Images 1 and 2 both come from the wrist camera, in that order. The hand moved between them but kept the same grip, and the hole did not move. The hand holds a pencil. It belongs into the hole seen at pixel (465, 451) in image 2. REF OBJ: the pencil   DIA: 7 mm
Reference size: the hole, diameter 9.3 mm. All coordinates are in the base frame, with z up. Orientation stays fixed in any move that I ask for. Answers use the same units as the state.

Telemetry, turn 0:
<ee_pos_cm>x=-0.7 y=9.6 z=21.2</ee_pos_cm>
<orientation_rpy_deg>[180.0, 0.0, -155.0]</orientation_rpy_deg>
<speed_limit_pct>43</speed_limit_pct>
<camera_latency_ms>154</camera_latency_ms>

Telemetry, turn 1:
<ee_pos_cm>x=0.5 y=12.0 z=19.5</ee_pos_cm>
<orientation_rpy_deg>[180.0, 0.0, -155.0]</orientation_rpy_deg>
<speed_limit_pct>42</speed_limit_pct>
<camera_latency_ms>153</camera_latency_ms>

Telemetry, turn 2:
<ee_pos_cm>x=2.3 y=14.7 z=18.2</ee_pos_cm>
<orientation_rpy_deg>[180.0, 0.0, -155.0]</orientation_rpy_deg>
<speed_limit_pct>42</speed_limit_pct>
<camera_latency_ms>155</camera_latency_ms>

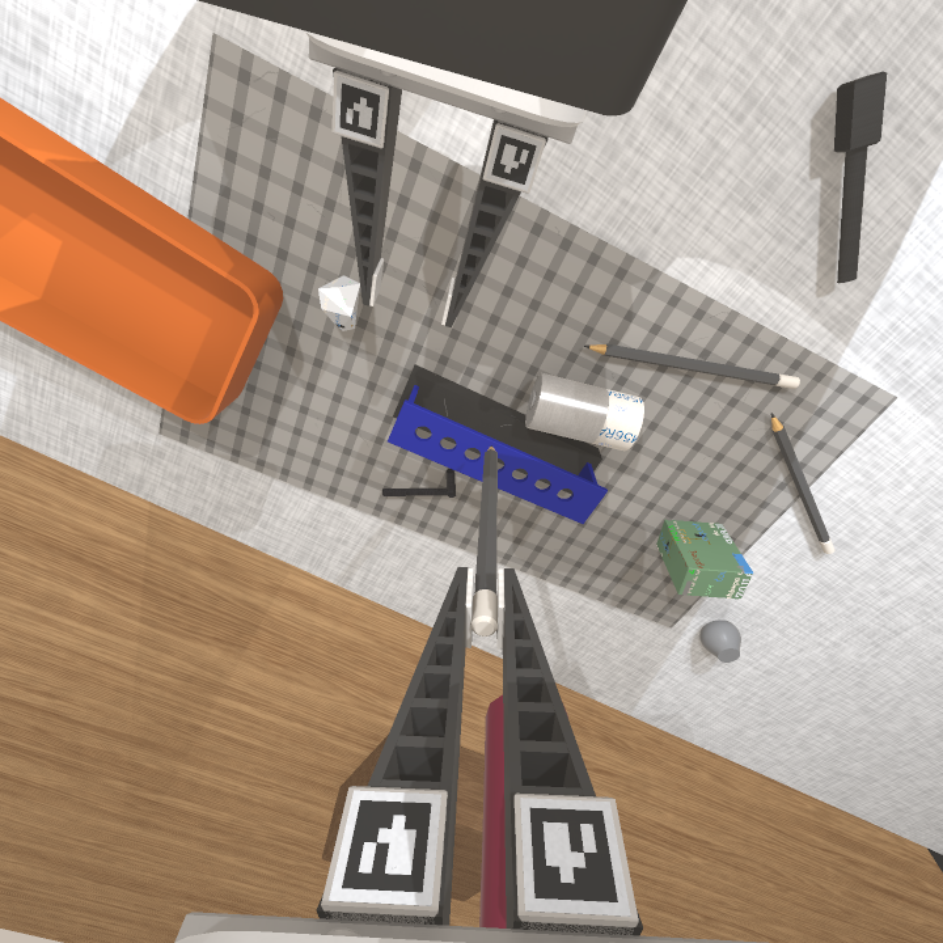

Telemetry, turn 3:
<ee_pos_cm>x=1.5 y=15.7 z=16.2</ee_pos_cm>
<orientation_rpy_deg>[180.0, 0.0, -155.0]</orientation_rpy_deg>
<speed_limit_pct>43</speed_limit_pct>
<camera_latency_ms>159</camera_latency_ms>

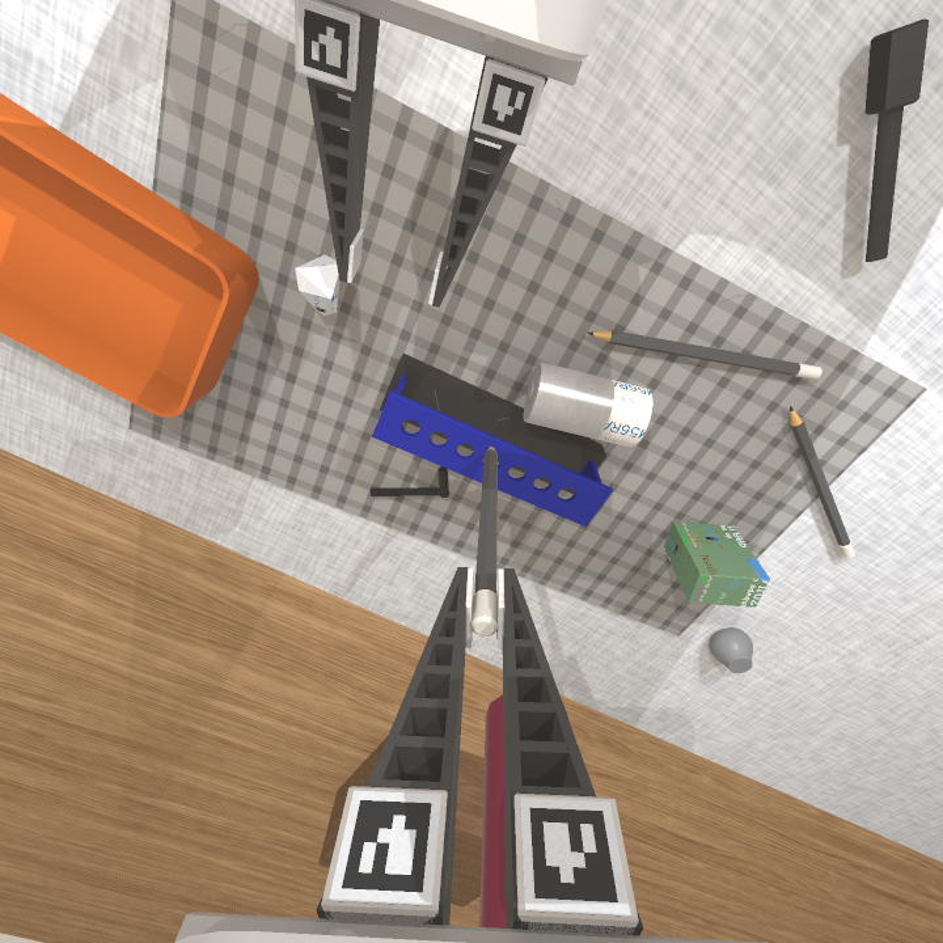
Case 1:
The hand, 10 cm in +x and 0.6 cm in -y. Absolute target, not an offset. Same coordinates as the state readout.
x=11.5 y=15.1 z=16.2

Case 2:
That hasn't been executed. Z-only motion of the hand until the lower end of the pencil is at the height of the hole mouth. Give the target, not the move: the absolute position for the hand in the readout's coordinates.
x=1.5 y=15.7 z=16.2

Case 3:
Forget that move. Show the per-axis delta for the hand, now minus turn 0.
x=2.2 y=6.1 z=-5.0

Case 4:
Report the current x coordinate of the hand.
1.5 cm
